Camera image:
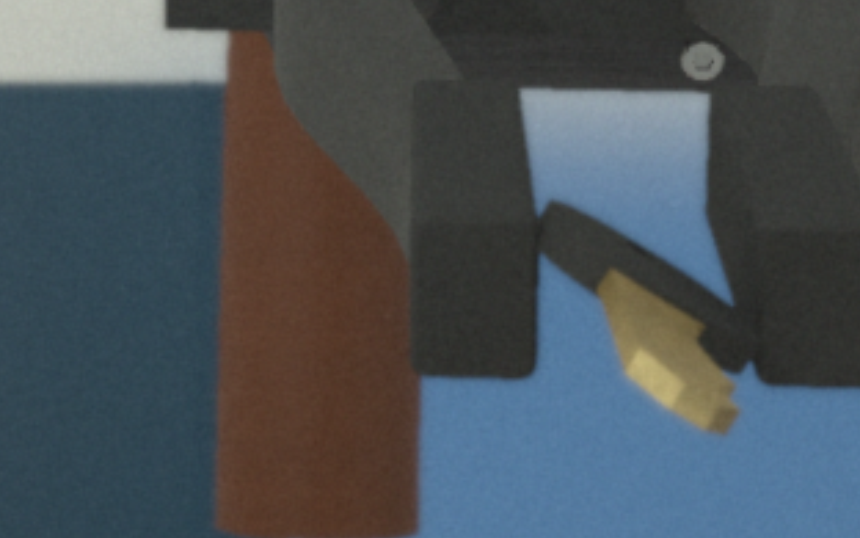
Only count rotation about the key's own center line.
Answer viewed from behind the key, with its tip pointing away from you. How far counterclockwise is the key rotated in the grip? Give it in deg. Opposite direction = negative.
+31
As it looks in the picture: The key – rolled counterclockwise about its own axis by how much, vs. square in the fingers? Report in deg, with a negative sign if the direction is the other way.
-31
